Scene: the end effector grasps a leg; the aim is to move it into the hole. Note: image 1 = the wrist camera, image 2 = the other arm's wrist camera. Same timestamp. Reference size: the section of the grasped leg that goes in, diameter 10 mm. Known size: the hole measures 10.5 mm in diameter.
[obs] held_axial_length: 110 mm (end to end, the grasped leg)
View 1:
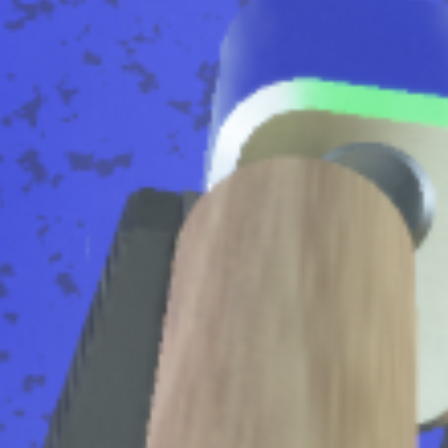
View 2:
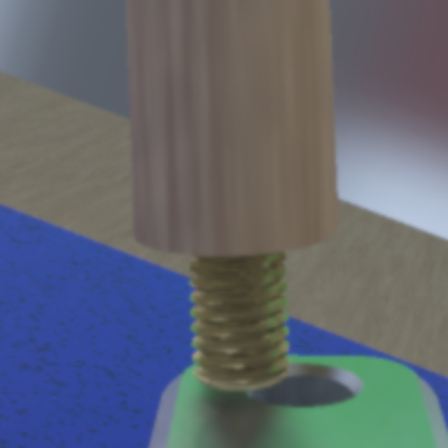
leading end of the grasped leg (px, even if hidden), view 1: [299, 209]
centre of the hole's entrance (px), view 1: [366, 206]
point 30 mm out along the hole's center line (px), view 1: [380, 340]
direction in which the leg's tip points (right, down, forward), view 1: [0.05, -0.31, 0.95]
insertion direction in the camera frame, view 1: [0.01, -0.32, 0.95]
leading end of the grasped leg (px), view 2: [241, 374]
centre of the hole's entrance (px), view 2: [301, 384]
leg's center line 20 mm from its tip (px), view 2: [234, 181]
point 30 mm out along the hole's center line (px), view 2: [304, 93]
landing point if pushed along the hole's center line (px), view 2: [241, 386]
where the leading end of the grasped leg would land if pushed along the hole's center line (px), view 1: [299, 204]
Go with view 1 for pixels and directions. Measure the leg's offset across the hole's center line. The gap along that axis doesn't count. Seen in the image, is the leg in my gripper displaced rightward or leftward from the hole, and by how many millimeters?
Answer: Leftward, 6.1 mm
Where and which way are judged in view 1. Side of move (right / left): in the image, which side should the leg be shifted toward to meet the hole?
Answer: Right
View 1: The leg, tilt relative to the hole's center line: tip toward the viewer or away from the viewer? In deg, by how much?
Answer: 1° away
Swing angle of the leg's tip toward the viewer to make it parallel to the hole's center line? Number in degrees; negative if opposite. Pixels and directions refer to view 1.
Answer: 1
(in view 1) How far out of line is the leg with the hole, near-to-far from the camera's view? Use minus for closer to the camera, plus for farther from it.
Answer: -0.6 mm
